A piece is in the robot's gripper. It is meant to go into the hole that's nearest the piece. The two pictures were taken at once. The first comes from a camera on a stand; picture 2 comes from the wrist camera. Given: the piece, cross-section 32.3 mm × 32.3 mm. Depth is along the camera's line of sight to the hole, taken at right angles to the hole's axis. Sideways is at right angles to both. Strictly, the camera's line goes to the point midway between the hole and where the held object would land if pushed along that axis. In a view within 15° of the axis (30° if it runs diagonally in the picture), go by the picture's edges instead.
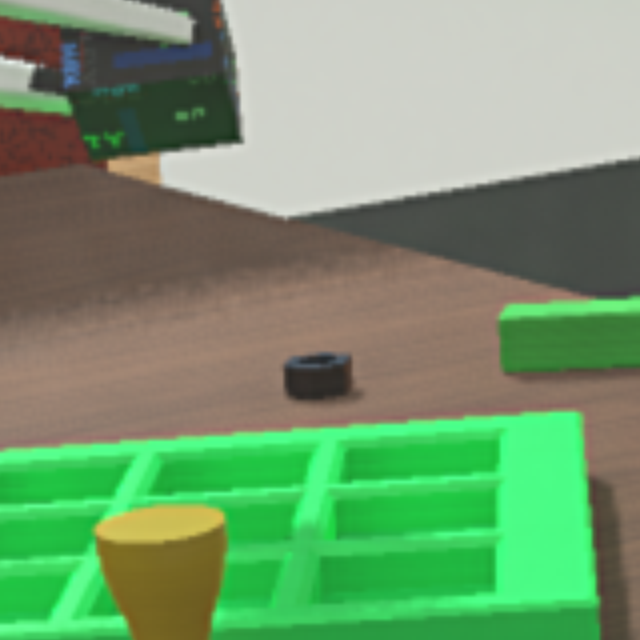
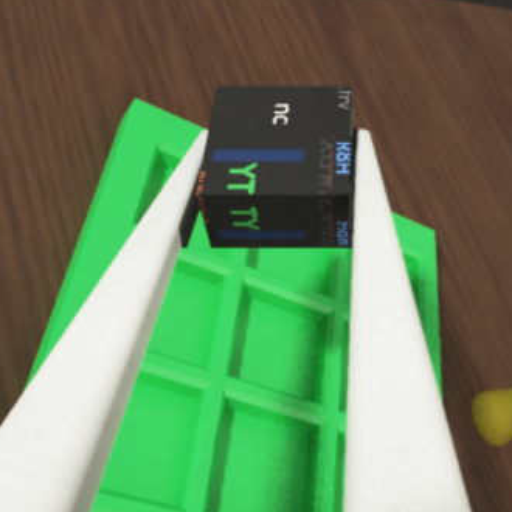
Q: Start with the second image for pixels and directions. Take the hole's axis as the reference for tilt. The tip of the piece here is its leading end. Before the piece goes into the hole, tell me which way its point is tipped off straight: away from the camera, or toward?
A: Away

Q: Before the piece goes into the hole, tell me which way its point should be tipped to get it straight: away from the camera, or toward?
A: Toward

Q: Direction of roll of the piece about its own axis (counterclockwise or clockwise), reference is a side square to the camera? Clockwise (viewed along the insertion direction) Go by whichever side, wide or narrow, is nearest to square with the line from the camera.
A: Clockwise

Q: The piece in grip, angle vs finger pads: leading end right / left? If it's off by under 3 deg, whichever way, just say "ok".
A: ok

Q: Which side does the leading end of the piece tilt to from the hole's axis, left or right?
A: Right

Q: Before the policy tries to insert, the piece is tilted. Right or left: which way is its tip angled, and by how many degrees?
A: Right, 28 degrees

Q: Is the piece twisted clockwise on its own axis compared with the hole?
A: No

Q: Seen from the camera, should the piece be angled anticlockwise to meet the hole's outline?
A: No

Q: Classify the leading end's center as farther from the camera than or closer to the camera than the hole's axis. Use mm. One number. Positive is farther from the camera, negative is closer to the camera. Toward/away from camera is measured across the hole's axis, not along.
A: -7

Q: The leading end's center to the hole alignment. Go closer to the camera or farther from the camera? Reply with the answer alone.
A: Farther
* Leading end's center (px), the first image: (156, 118)
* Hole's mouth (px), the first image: (229, 468)
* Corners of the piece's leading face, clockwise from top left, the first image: (64, 92), (225, 72), (243, 143), (91, 162)
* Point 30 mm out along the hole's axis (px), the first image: (215, 329)
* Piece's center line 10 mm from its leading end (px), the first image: (152, 75)
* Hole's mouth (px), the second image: (171, 300)
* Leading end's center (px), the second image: (286, 192)
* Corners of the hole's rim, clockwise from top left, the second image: (133, 238), (228, 273), (211, 366), (105, 332)
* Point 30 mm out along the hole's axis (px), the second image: (213, 253)
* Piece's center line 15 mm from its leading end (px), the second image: (280, 152)
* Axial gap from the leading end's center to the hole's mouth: 74 mm
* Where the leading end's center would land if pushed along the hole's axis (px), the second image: (165, 323)
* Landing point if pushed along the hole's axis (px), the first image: (192, 470)

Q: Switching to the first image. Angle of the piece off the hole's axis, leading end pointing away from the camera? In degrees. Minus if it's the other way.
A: -34
